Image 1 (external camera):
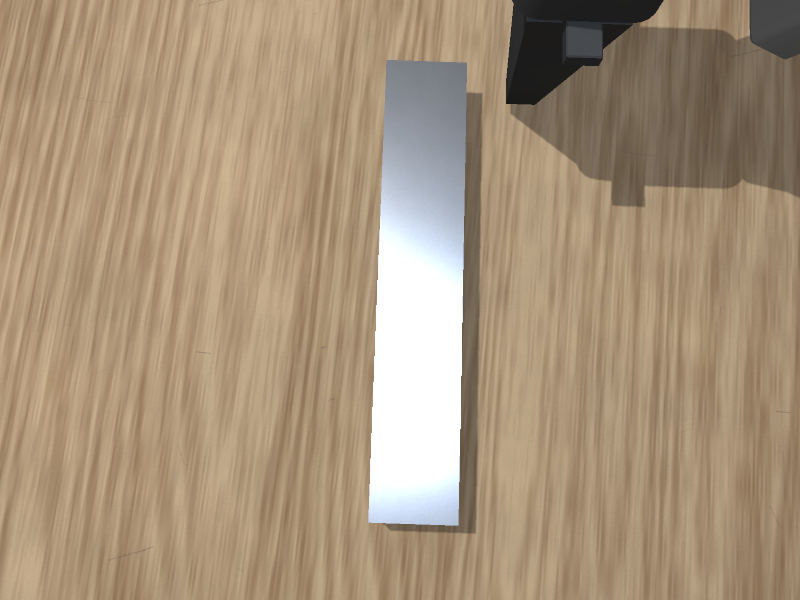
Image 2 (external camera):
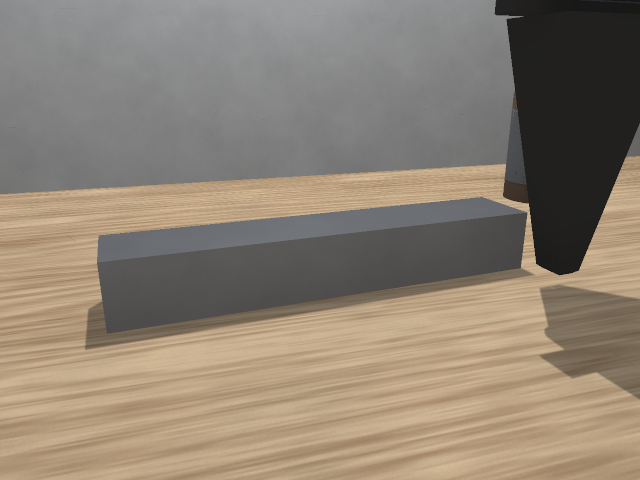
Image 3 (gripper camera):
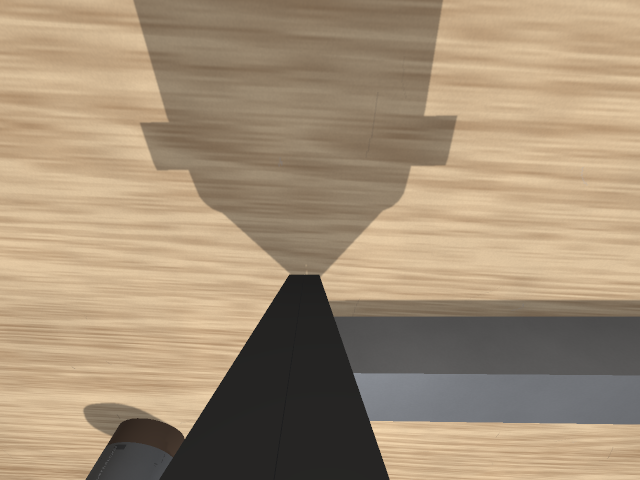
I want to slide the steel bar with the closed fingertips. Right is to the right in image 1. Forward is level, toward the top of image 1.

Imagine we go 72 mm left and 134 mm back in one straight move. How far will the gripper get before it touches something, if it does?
About 45 mm
